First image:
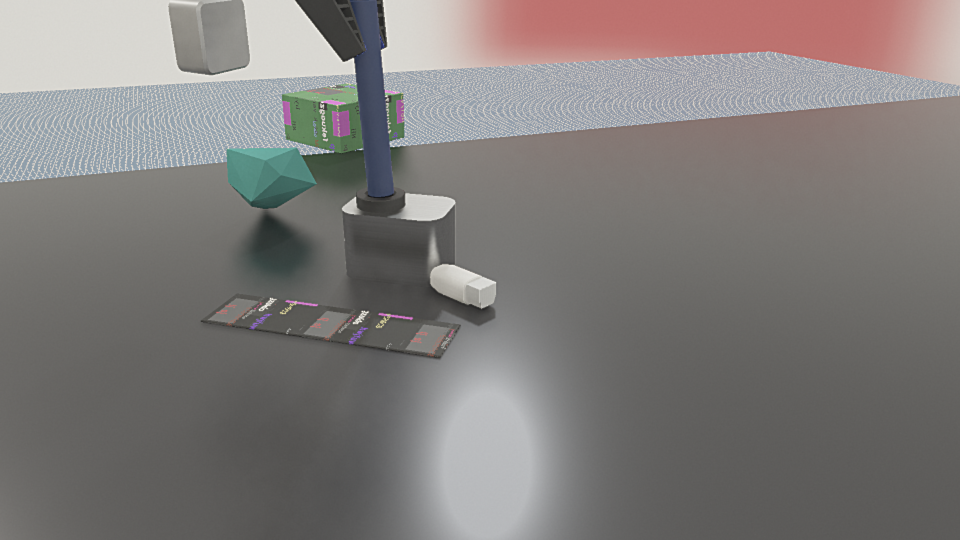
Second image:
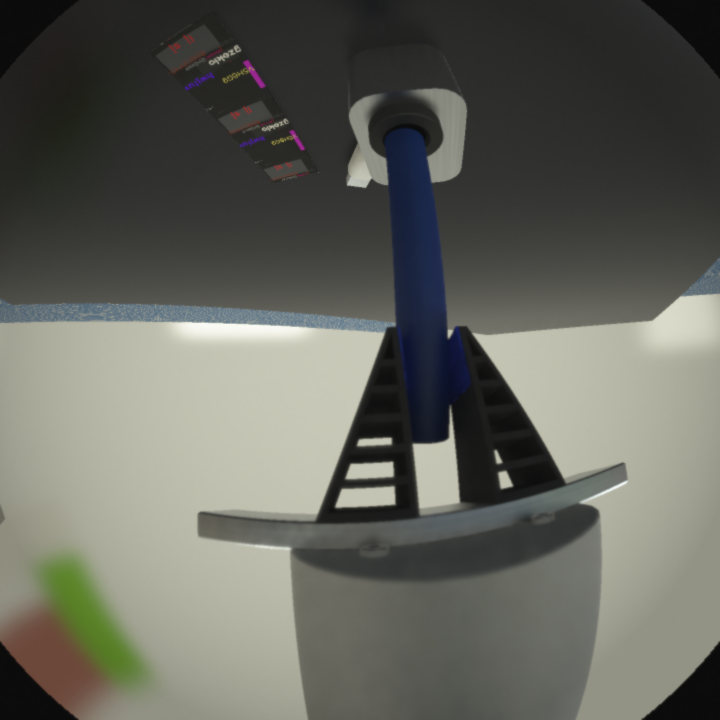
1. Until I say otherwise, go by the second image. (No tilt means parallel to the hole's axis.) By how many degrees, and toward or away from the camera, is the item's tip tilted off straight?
3 degrees, away from the camera.

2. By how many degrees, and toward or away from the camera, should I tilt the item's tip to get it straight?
3 degrees, toward the camera.

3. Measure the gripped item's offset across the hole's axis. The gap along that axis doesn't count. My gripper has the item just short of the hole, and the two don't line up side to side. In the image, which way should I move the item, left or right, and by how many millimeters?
Right, 1.0 mm

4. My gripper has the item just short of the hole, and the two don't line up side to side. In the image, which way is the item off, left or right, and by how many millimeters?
Left, 1.0 mm
